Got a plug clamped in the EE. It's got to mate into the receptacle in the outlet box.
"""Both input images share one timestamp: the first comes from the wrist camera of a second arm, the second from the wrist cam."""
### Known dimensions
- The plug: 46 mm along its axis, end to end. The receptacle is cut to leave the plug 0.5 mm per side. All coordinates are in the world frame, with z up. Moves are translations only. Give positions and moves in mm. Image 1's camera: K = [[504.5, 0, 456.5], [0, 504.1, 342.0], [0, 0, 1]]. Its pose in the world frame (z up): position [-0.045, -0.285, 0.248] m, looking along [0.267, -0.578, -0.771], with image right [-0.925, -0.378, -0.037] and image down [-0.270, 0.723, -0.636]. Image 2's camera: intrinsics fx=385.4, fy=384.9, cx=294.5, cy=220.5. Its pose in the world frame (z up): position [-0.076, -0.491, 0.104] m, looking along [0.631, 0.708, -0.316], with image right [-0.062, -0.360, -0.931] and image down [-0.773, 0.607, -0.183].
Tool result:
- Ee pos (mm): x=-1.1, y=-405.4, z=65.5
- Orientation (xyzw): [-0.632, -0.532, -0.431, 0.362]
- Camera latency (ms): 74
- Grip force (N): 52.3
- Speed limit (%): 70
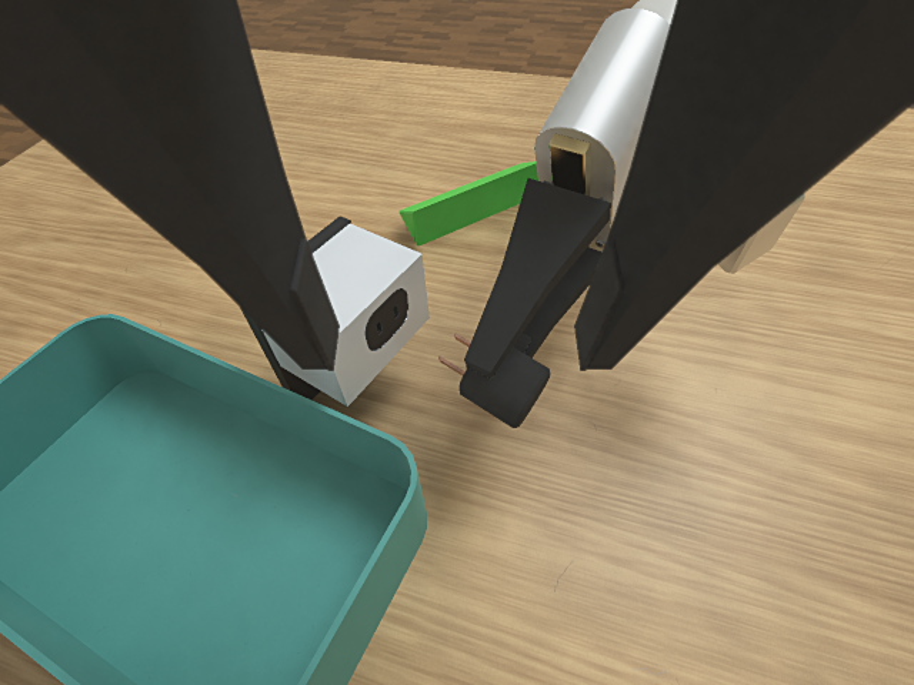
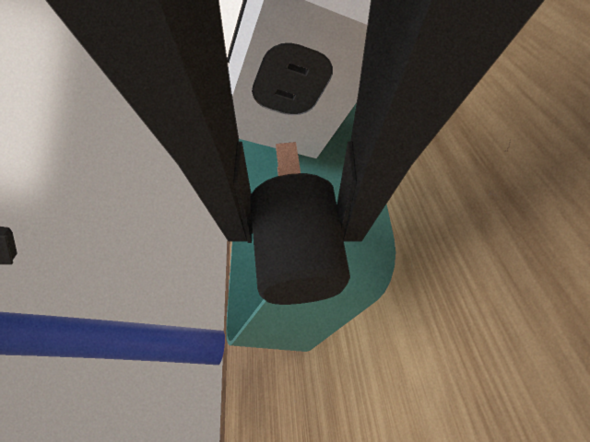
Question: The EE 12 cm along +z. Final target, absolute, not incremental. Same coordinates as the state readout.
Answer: x=-1.1, y=-405.4, z=185.5

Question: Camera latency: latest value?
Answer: 74 ms

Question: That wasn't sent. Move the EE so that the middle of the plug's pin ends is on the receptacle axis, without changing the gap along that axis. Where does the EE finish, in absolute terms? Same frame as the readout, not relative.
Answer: x=-1.0, y=-405.1, z=64.1
